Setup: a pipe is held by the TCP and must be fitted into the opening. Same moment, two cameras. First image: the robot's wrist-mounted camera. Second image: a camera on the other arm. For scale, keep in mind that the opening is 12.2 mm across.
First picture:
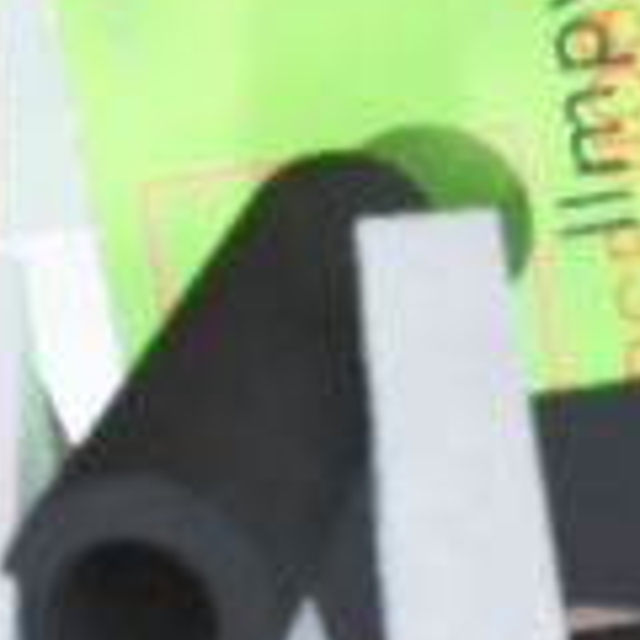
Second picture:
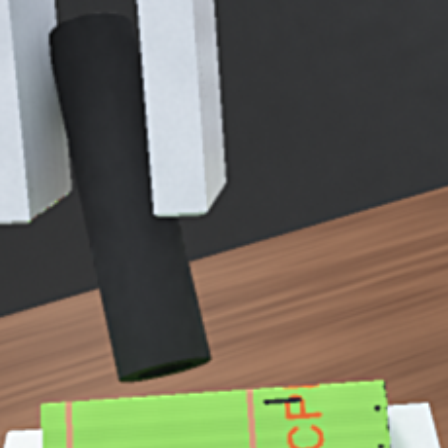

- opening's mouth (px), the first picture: [424, 229]
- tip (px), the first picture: [342, 255]
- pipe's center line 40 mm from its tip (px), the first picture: [173, 550]
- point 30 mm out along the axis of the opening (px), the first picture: [441, 454]
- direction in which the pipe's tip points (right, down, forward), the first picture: [0.18, -0.15, 0.97]
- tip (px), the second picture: [165, 370]
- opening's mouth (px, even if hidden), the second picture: [203, 396]
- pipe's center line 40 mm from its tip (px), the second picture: [100, 79]
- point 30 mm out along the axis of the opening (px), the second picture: [189, 161]
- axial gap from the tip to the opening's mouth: 4 mm
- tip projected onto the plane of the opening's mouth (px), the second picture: [166, 398]
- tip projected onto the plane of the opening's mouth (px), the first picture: [341, 232]
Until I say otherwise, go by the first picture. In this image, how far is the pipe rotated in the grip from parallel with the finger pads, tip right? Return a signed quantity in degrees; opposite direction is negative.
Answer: 12.4
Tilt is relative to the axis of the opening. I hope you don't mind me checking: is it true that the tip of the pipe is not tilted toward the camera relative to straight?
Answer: Yes
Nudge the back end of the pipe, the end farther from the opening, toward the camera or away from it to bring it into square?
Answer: Away from it
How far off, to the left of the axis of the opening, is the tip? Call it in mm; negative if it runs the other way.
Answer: 5
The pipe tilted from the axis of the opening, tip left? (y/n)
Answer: no
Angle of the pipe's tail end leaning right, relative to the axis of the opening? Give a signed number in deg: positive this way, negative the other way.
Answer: -10.3
